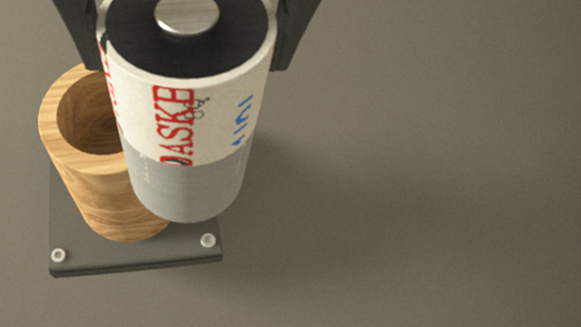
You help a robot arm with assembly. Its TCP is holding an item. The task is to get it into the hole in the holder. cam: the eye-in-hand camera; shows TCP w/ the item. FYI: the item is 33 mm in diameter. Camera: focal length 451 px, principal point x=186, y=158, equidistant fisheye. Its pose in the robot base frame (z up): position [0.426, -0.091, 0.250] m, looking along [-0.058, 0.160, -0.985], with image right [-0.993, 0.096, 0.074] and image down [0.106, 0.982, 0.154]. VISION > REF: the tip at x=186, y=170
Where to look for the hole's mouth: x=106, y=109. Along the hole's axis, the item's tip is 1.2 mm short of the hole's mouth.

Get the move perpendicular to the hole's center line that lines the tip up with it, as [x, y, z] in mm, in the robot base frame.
[22.9, -20.3, -15.7]
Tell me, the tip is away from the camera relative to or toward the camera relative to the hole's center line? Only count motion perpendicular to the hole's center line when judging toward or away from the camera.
toward
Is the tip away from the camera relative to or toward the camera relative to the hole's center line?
toward
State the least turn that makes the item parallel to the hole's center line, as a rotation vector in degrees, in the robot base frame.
[0, 0, 0]
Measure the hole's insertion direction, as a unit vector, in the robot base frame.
[0.00, 0.61, -0.79]
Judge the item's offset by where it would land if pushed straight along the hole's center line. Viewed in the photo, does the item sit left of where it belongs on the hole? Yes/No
No
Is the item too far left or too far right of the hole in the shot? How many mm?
Right, 21 mm
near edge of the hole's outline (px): x=111, y=154
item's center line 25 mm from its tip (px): x=186, y=123
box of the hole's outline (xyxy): [56, 69, 158, 155]
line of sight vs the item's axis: 27°
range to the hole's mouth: 14.7 cm
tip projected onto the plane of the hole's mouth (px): x=186, y=172
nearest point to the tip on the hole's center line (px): x=106, y=107
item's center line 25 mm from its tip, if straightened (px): x=186, y=123
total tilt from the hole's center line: 0°
